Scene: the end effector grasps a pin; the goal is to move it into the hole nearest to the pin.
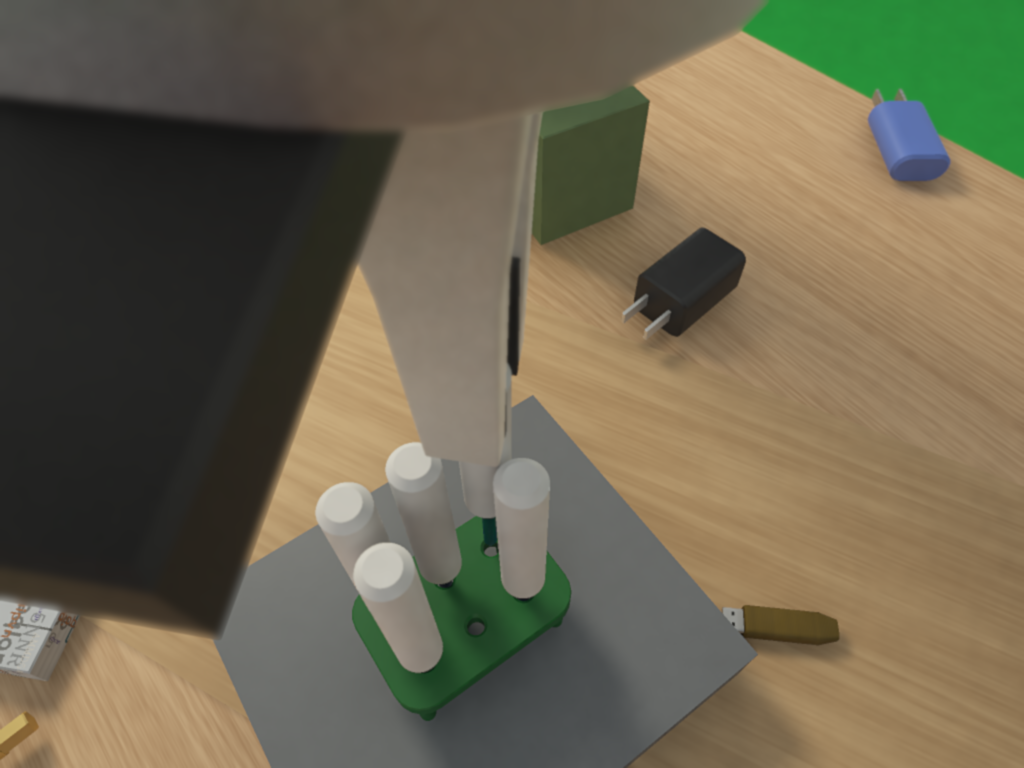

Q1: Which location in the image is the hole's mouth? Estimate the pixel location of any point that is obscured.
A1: (491, 547)
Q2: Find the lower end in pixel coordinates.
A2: (490, 545)
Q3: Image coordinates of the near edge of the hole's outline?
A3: (492, 555)
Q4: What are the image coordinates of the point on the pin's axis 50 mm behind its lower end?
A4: (486, 476)
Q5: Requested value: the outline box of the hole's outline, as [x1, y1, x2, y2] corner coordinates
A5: [483, 539, 499, 555]
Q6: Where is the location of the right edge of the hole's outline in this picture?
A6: (499, 546)
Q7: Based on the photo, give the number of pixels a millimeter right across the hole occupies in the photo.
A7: 3.3
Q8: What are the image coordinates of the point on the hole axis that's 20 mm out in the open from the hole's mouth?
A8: (488, 520)
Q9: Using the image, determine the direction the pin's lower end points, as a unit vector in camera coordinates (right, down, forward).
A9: [0.00, 0.52, 0.85]
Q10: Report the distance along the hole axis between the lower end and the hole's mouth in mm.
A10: 2.2 mm
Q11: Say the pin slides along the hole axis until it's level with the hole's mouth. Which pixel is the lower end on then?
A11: (491, 548)
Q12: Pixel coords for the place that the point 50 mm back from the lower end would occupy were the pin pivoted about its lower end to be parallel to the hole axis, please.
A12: (482, 466)
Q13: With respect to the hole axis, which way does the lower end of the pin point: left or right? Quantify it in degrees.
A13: left, 1°
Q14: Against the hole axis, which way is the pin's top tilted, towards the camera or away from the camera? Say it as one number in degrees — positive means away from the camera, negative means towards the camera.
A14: -3
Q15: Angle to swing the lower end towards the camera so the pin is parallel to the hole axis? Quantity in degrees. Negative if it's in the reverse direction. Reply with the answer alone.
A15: 3
